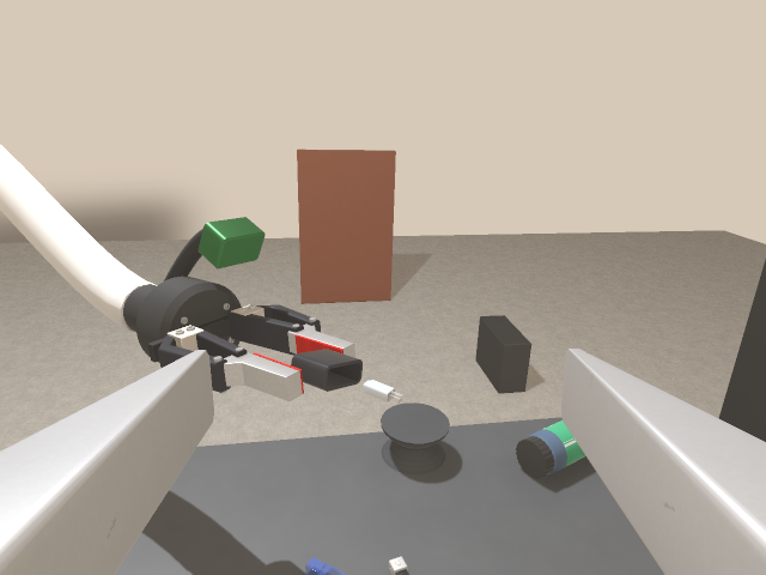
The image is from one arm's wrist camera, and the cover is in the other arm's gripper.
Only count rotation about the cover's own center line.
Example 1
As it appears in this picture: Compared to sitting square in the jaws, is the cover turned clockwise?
yes
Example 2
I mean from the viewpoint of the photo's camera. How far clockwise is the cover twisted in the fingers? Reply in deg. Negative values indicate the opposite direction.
14
